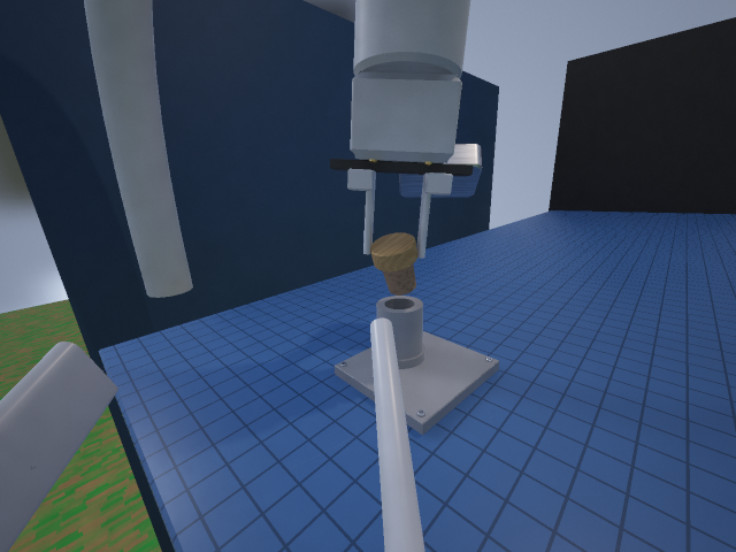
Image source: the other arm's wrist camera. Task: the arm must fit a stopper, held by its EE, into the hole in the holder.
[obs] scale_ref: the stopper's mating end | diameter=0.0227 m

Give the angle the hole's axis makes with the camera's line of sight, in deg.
68°
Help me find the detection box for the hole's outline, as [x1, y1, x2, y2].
[384, 298, 414, 309]
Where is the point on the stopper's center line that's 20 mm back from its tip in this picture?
(397, 264)
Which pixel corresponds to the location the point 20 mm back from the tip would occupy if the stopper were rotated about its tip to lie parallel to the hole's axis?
(402, 260)
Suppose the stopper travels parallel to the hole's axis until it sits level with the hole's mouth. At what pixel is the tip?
(402, 302)
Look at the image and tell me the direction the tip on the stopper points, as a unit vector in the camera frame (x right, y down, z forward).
[0.24, 0.80, 0.54]
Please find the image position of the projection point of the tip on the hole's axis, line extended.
(399, 287)
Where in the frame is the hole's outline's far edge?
(399, 298)
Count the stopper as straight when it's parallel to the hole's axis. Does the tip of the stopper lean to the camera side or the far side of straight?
It leans to the far side, by 17°.
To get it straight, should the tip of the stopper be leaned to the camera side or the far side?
Lean it 17° to the camera side.
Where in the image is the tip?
(402, 286)
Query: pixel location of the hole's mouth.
(399, 303)
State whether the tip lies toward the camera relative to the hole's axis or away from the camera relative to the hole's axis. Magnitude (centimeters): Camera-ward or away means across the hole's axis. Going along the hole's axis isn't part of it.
Hard to tell from this view: probably between 0.70 cm toward and 0.30 cm away. I'd look again from closer, or from another side.
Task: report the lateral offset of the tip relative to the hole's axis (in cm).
0.30 cm
